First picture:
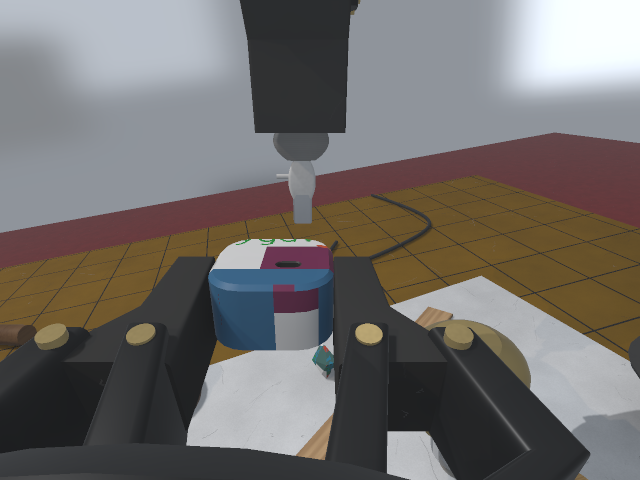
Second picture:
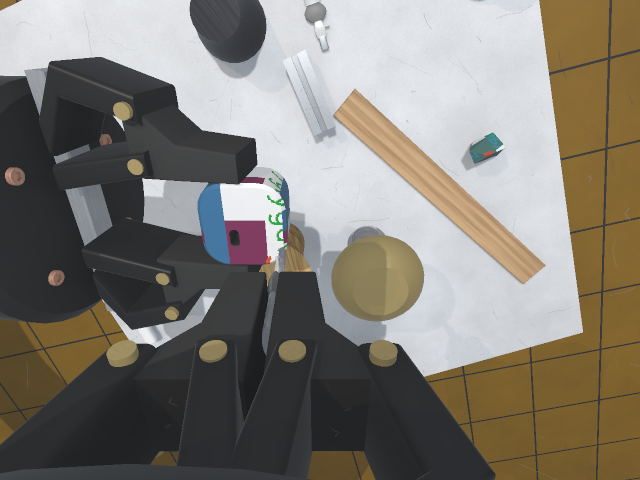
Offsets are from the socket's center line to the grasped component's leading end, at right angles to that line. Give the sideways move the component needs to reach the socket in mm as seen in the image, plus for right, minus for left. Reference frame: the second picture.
-15.3 mm
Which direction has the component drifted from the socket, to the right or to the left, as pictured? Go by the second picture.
It has drifted to the right.
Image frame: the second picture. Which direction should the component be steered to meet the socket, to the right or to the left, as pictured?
It should be steered to the left.
